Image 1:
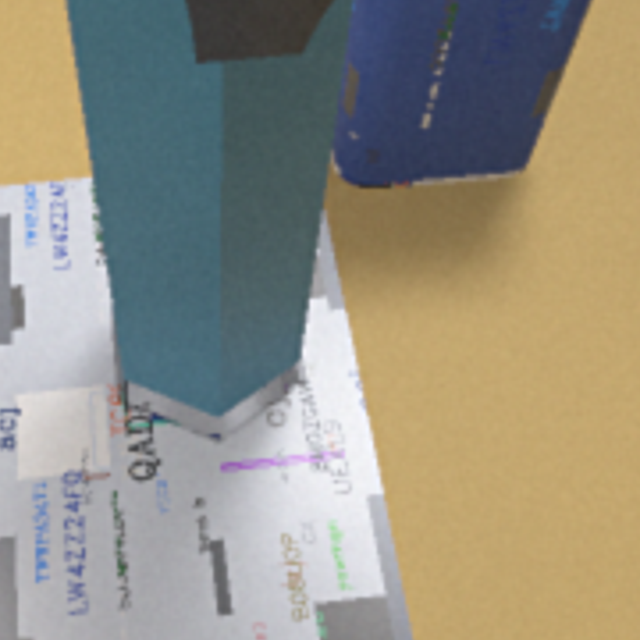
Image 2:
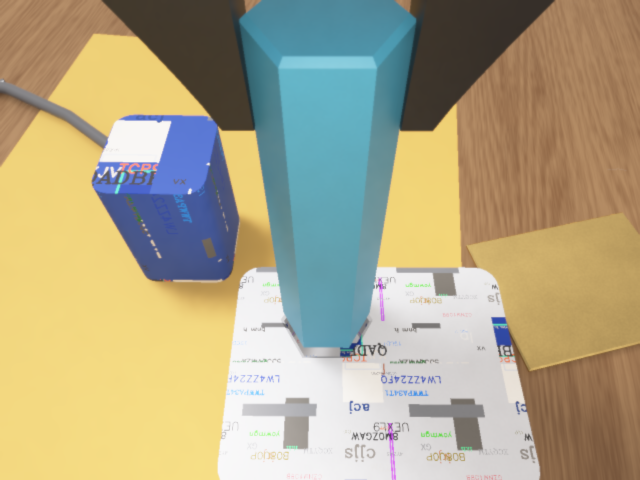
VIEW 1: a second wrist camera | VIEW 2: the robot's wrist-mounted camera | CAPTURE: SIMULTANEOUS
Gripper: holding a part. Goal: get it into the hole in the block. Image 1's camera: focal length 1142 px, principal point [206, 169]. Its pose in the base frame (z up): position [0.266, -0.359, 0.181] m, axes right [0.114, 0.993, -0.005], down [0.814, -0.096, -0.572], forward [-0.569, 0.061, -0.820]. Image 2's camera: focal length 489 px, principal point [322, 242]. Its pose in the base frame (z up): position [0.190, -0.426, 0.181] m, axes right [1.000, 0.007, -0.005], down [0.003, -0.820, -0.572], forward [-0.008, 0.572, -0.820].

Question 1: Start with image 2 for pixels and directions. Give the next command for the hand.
It's lined up and straight, so push it straight in.
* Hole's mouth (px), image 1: [206, 341]
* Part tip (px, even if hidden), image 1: [206, 327]
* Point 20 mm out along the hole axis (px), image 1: [205, 275]
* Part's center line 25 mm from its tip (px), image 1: [206, 238]
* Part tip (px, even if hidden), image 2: [326, 313]
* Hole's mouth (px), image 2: [326, 319]
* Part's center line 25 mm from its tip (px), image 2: [326, 275]
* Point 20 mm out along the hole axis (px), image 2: [326, 291]
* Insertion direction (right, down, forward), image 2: [0.01, 0.57, 0.82]
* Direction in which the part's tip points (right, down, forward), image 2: [0.00, 0.57, 0.82]
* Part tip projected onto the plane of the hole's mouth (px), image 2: [326, 319]
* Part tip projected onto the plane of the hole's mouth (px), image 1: [207, 341]
